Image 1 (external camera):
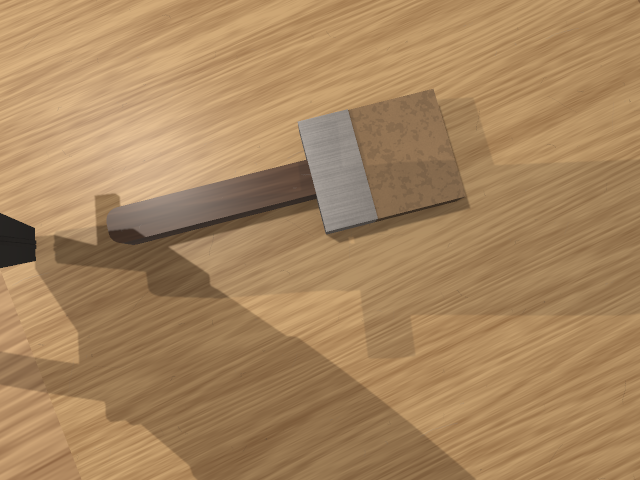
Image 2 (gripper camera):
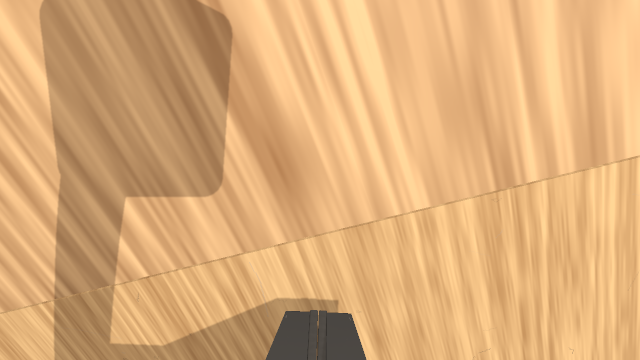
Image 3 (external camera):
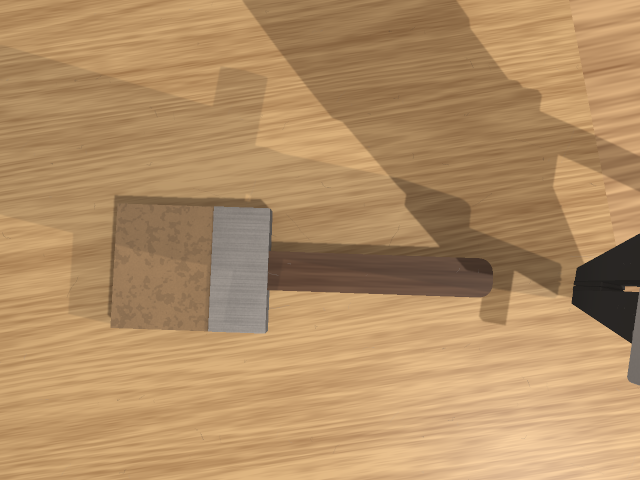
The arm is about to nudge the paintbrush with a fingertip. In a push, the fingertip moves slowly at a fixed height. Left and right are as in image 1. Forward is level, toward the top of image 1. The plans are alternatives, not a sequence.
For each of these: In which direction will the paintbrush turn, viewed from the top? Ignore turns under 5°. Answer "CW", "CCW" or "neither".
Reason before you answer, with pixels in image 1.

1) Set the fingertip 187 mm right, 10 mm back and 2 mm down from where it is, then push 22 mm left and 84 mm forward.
Center of mass: [320, 177]
Path: [398, 265] to [353, 104]
Looking along the push, its line passes 27 mm right of the center of mass.
Pushing on the right turns it counterclockwise.
Answer: CCW

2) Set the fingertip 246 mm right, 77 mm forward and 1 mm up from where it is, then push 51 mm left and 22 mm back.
Center of mass: [320, 177]
Path: [511, 96] to [414, 138]
Looking along the push, its line passes 1 mm left of the center of mass.
That leaves almost no lever to turn it.
Answer: neither

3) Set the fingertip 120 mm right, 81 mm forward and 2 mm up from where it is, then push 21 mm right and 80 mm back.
Center of mass: [320, 177]
Path: [267, 88] to [306, 243]
Looking along the push, its line passes 15 mm right of the center of mass.
Pushing on the right turns it counterclockwise.
Answer: CCW

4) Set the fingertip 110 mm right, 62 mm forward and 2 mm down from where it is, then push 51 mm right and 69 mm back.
Center of mass: [320, 177]
Path: [248, 128] to [346, 260]
Looking along the push, its line passes 15 mm right of the center of mass.
Pushing on the right turns it counterclockwise.
Answer: CCW

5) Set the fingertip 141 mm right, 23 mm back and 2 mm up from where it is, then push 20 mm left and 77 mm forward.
Center of mass: [320, 177]
Path: [307, 292] to [269, 140]
Looking along the push, its line passes 21 mm left of the center of mass.
Pushing on the left turns it clockwise.
Answer: CW
